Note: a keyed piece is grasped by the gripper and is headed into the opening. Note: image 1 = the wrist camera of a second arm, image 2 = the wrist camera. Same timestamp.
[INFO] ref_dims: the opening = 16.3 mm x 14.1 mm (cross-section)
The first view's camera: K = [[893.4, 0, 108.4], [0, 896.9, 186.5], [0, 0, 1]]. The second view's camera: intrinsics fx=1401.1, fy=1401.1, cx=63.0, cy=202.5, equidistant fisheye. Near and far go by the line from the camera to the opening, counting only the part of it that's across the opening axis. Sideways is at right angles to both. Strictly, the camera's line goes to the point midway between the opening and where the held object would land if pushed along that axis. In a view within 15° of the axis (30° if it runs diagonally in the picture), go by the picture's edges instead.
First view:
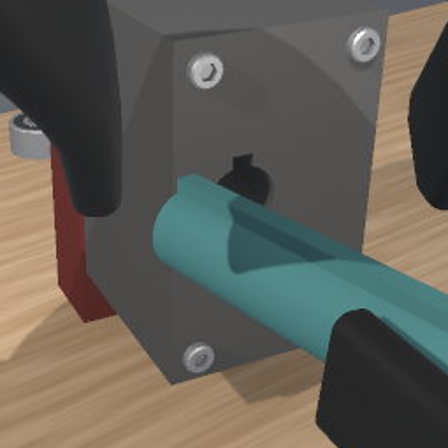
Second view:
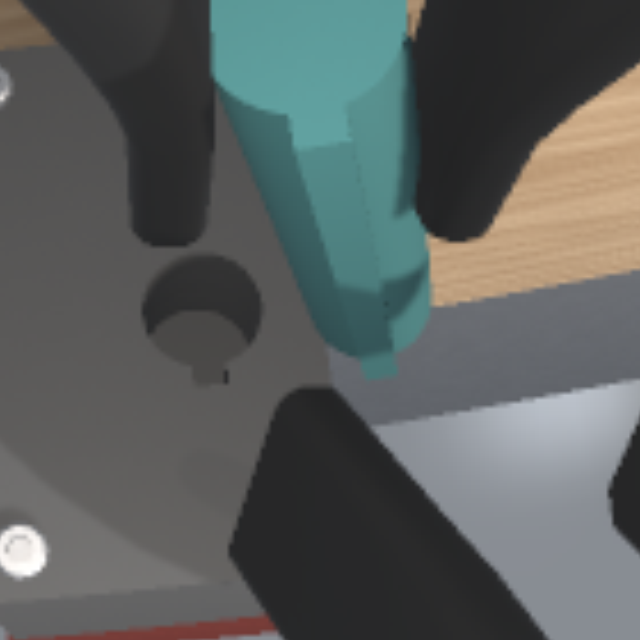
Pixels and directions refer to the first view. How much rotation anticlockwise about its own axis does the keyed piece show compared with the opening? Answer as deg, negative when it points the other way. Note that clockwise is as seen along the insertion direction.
0

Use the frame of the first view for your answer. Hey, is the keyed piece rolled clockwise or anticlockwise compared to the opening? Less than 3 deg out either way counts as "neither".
neither

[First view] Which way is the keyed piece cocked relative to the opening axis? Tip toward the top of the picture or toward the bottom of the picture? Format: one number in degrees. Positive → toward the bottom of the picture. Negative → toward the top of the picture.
10

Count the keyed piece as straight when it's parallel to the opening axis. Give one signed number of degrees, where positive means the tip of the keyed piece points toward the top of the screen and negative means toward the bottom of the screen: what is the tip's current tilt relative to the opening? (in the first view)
-10

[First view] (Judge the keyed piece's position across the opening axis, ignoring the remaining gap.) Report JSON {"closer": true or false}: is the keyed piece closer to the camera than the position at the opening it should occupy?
{"closer": true}

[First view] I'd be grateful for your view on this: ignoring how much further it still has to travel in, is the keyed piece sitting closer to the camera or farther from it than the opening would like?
closer

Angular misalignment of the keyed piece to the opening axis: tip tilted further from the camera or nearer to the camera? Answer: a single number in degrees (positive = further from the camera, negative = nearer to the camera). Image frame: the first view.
-7

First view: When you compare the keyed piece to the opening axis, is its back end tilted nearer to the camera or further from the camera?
Further

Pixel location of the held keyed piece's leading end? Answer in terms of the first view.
(185, 227)

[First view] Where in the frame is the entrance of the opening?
(240, 201)

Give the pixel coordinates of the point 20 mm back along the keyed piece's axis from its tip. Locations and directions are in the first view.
(272, 275)

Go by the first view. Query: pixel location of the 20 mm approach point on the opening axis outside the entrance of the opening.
(302, 252)

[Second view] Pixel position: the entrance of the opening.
(202, 309)

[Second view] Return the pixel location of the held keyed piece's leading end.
(369, 298)

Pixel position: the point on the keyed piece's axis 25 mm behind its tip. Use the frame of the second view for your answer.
(353, 227)

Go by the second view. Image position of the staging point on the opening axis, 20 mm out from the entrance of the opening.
(208, 248)

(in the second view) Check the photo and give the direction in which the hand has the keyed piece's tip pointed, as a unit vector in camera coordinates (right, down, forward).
[0.27, 0.32, 0.91]

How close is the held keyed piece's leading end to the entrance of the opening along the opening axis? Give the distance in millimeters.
12.2 mm

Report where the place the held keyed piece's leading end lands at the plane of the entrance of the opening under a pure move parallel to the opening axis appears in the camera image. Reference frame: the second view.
(355, 332)

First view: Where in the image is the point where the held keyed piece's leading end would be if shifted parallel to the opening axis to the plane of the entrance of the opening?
(154, 196)
